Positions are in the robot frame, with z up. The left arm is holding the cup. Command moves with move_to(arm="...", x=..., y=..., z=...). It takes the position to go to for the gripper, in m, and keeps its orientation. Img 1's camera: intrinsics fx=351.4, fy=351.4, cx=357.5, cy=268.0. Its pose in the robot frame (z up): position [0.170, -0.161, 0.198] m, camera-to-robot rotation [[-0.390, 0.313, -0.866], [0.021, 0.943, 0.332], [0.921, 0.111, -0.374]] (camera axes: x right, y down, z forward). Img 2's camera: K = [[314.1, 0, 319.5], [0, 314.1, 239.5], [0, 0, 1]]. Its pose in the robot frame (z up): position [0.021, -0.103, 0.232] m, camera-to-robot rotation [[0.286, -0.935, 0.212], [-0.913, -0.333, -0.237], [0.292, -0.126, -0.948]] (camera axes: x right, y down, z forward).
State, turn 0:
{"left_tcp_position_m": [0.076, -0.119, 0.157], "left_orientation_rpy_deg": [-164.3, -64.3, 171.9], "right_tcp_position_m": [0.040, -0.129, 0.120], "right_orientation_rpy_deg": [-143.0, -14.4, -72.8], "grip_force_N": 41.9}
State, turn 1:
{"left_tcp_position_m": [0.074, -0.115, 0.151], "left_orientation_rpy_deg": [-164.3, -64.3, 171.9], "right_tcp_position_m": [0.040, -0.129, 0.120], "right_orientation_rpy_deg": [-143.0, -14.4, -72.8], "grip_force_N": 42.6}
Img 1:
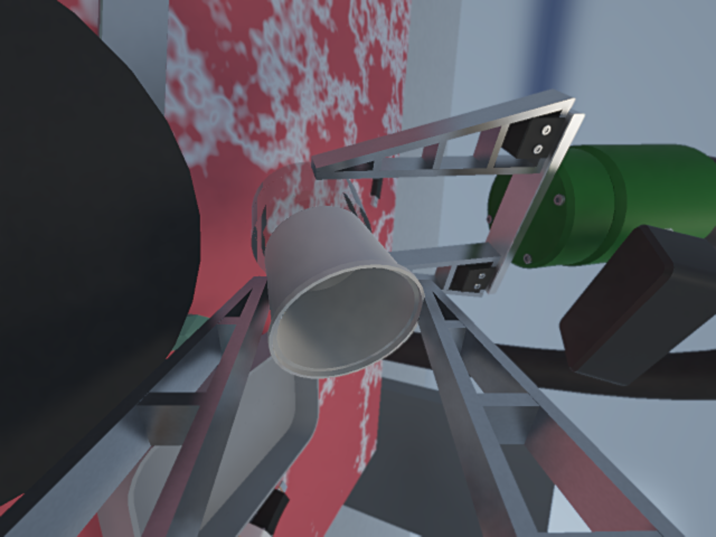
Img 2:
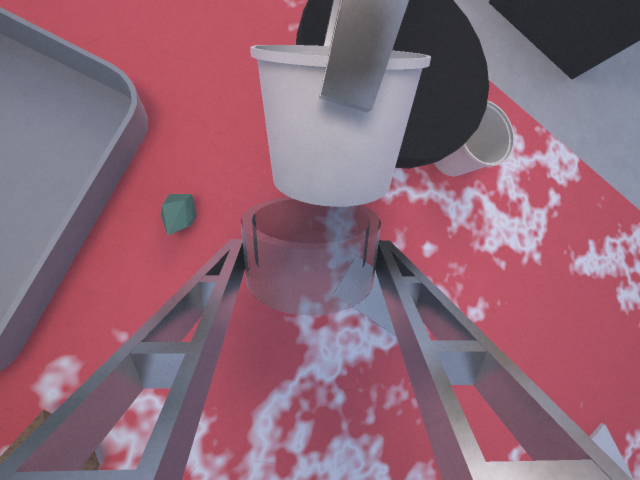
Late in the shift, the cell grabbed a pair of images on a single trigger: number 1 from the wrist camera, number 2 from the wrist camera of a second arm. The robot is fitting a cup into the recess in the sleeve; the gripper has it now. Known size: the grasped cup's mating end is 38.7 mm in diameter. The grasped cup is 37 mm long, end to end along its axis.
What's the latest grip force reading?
42.6 N
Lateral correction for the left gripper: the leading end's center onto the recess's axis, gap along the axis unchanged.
move_to(arm="left", x=0.072, y=-0.109, z=0.149)
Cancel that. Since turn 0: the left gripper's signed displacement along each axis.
[-0.002, 0.004, -0.006]
